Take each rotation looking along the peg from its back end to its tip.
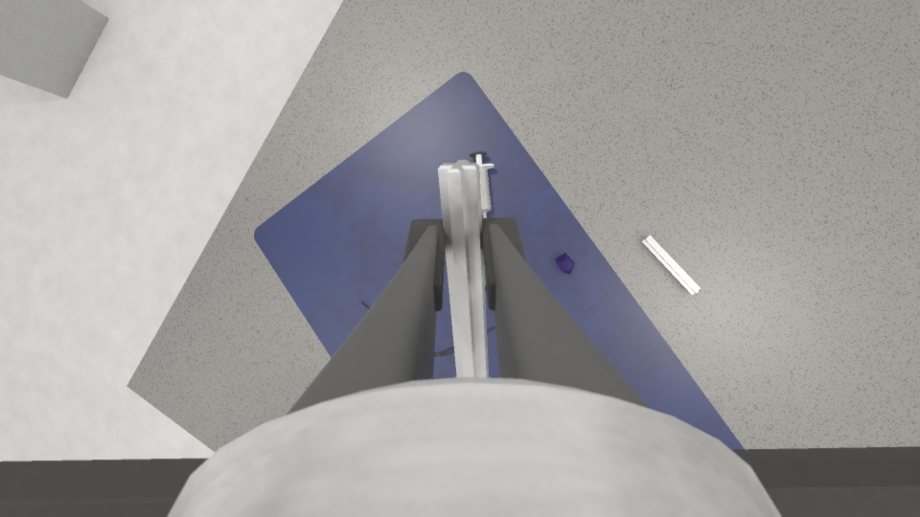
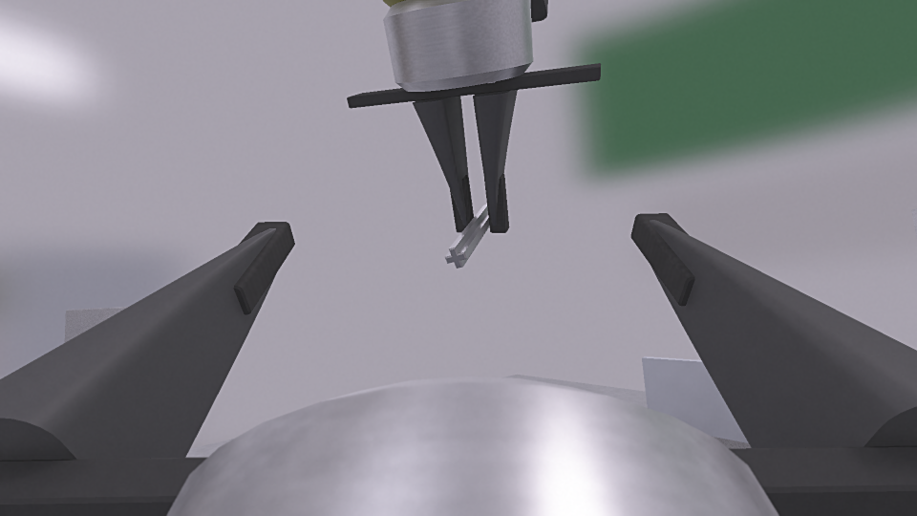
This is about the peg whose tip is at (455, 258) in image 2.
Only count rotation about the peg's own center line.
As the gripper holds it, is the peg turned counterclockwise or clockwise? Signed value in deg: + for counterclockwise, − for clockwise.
-15
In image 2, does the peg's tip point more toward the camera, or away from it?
Toward
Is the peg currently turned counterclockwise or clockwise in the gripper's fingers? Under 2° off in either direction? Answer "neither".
Clockwise
